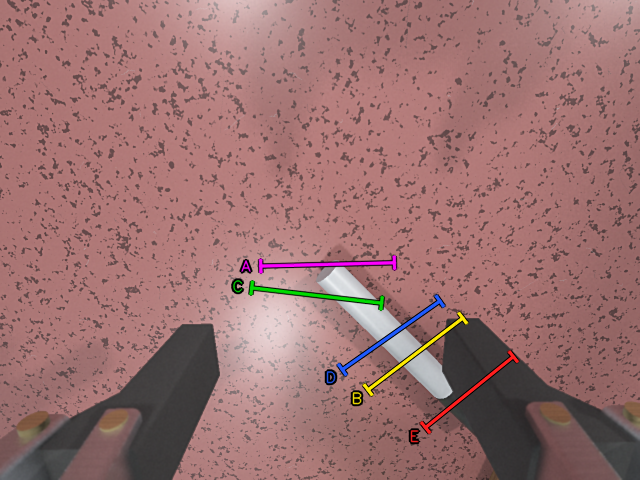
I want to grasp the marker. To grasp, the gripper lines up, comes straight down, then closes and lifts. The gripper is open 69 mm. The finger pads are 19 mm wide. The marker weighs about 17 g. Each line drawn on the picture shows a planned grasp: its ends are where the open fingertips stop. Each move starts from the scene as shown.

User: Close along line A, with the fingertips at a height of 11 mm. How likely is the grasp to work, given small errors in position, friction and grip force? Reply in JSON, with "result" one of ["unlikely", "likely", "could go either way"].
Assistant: {"result": "unlikely"}

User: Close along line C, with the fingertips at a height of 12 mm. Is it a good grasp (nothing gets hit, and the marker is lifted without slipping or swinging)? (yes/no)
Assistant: no

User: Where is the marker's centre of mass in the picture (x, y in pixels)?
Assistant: [411, 354]
